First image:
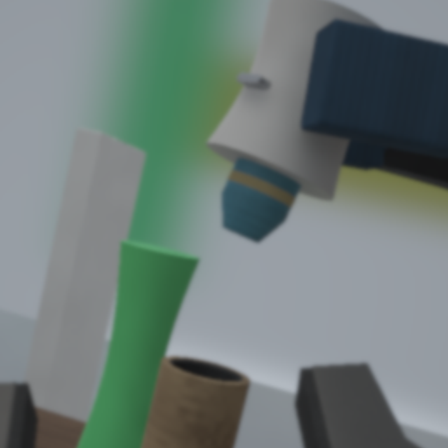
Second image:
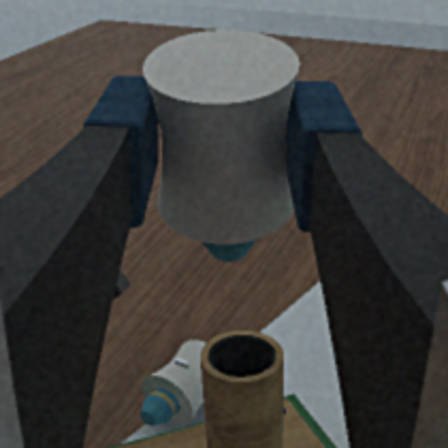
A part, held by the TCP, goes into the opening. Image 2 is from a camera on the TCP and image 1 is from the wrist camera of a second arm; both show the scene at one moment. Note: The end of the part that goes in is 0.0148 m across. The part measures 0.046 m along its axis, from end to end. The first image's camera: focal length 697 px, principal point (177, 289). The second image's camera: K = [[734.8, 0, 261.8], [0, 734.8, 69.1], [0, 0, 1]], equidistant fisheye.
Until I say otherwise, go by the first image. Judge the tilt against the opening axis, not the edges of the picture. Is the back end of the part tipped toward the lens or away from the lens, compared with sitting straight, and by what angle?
Away from the lens, 2°

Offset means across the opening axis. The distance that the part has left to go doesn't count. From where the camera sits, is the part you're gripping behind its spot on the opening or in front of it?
In front

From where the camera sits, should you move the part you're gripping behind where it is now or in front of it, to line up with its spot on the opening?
Behind

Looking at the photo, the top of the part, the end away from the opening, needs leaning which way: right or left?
left

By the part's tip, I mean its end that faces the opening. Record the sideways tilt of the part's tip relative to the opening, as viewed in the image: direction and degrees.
Left, 11°

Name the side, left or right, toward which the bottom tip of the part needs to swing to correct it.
right
